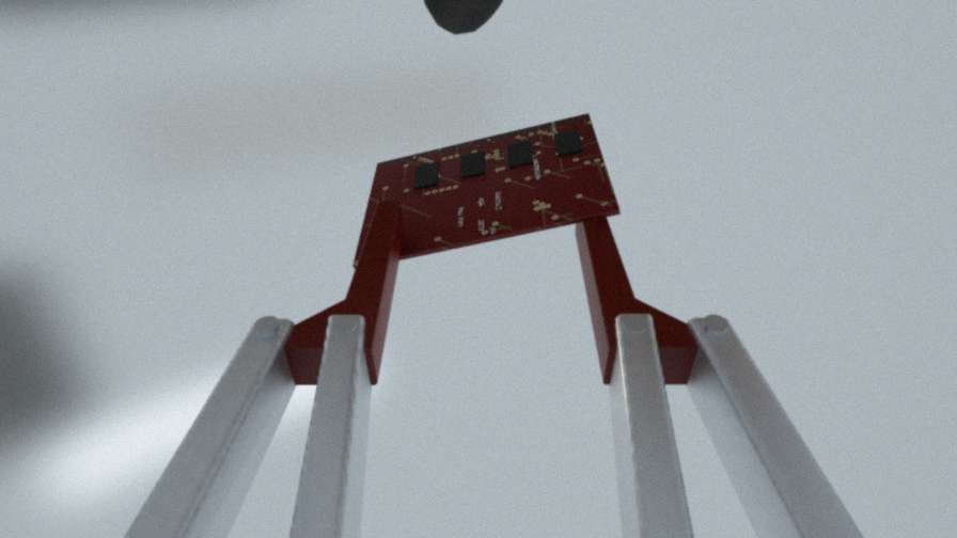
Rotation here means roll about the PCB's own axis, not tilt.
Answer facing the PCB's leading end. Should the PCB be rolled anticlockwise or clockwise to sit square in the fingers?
anticlockwise
